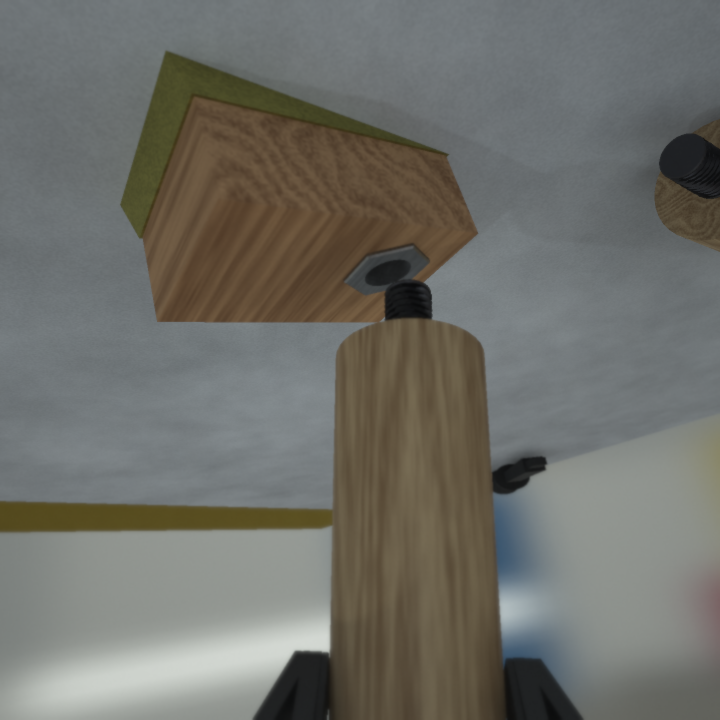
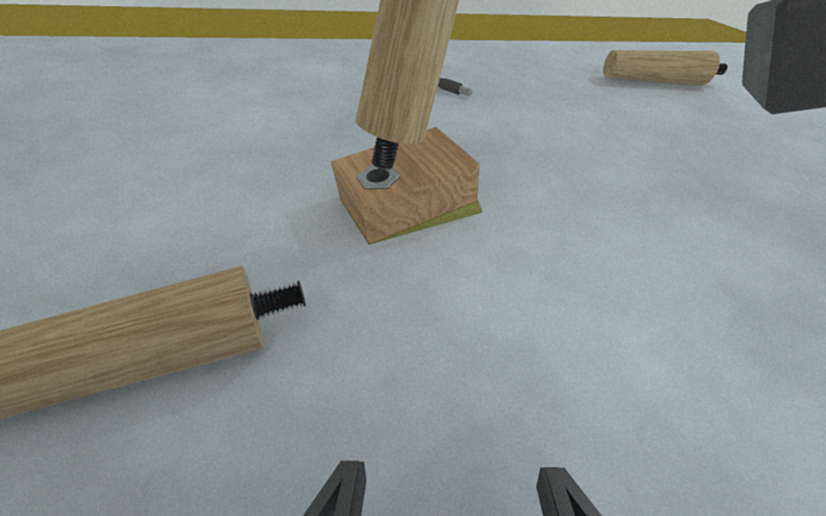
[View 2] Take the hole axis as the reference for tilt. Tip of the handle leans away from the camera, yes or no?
No

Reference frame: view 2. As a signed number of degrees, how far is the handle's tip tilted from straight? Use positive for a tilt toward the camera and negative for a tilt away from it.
+7°

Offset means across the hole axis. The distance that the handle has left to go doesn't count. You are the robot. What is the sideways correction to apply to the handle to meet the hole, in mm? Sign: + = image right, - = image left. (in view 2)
-2.6 mm

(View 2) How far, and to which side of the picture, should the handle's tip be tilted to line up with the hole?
20° to the right

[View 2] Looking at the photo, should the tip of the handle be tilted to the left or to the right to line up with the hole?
To the right.

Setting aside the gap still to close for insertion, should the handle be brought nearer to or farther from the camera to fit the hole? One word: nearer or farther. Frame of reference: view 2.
farther

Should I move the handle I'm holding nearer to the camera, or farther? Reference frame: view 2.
I should move it farther.

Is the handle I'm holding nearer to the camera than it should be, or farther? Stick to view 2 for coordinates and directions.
It's nearer than it should be.
